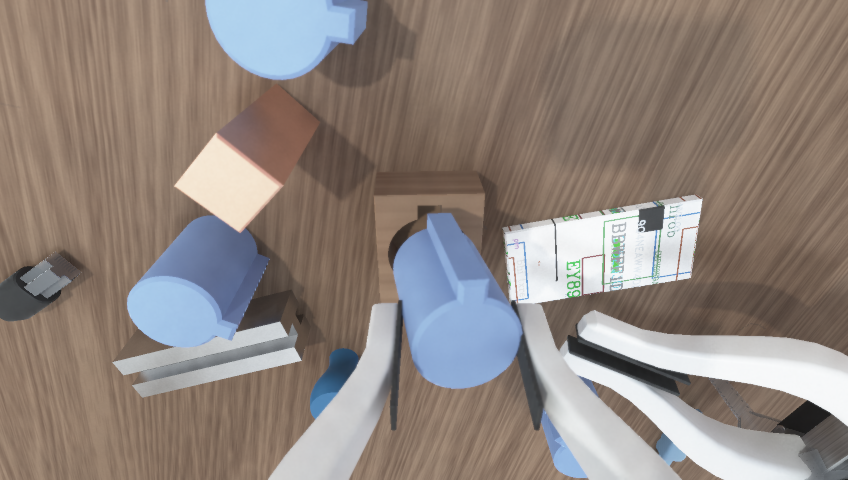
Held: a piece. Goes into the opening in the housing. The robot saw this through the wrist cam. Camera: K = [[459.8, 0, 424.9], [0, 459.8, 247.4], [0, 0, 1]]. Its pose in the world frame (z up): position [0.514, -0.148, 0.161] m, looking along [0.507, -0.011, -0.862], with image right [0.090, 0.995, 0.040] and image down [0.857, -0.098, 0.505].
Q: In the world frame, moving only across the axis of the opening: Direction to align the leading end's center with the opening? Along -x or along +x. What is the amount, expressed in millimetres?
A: 2.3 mm +x
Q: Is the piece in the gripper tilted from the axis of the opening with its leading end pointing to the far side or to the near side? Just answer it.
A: Far side
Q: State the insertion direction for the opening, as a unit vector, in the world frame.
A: [0.00, 0.00, -1.00]
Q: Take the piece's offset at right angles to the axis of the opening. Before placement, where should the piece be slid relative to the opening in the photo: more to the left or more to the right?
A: It should be slid more to the left.
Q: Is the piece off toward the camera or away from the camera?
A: toward the camera
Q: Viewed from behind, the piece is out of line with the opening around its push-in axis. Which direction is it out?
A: Clockwise
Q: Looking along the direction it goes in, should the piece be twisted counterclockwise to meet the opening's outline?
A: Yes.
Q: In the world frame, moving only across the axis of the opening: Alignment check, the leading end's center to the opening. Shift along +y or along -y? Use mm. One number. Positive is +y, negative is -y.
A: -1.8
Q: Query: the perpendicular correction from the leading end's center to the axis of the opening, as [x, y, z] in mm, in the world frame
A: [2.3, -1.8, 0.0]
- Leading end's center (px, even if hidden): [435, 264]
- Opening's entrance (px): [429, 254]
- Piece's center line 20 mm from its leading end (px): [448, 296]
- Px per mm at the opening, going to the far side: 2.4
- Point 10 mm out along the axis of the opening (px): [430, 270]
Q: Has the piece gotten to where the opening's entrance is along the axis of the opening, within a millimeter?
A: No
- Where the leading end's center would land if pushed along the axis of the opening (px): [433, 248]
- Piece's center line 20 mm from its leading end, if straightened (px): [439, 300]
